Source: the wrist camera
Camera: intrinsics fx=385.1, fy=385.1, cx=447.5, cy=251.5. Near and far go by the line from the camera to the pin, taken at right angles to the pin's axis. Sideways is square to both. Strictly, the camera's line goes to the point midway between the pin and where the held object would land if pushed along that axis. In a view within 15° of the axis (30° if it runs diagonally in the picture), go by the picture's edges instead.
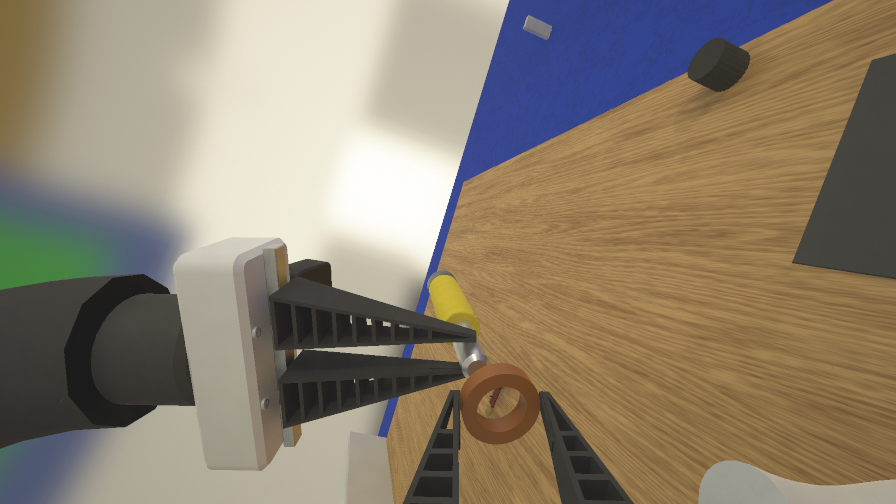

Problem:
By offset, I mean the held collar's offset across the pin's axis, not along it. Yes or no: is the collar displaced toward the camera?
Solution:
No
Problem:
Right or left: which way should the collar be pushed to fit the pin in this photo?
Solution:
It should be pushed to the left.
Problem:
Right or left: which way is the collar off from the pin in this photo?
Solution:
It's off to the right.
